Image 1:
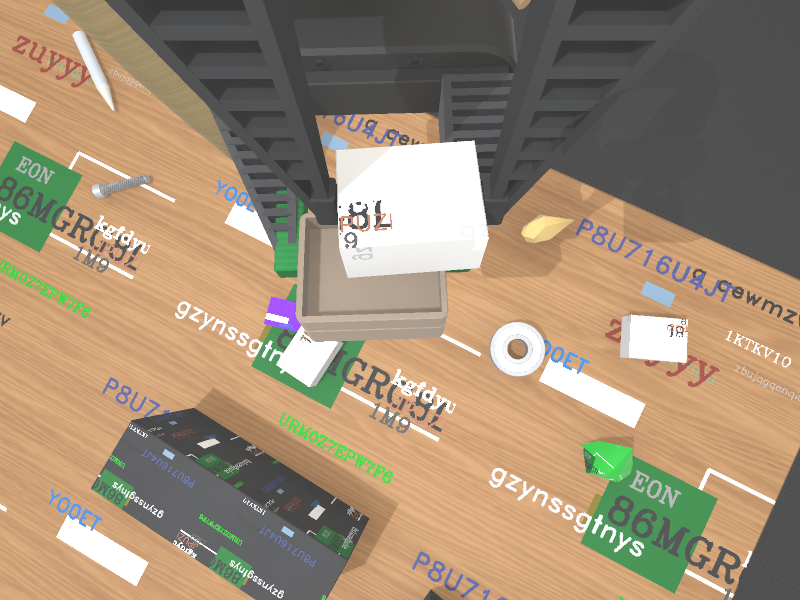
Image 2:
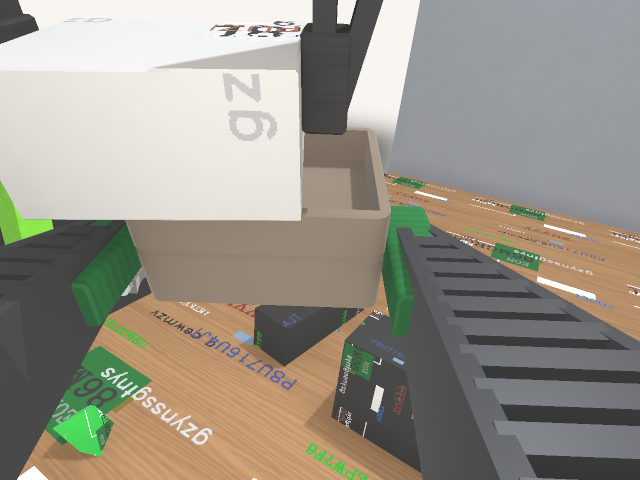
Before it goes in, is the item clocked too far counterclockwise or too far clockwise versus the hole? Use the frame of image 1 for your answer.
counterclockwise
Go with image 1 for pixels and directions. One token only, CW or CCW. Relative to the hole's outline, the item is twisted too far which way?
CCW
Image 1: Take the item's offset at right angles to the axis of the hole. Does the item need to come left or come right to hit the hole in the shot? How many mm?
Left, 13.4 mm
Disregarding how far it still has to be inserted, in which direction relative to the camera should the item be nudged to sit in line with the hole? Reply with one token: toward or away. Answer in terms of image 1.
toward
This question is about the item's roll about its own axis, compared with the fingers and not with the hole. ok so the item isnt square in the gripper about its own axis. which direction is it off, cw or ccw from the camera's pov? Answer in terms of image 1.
ccw
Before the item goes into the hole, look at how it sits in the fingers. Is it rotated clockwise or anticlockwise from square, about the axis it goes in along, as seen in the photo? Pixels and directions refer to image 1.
It's rotated anticlockwise from square.
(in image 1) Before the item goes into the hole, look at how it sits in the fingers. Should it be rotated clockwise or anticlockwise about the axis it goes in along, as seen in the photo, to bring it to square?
It should be rotated clockwise.
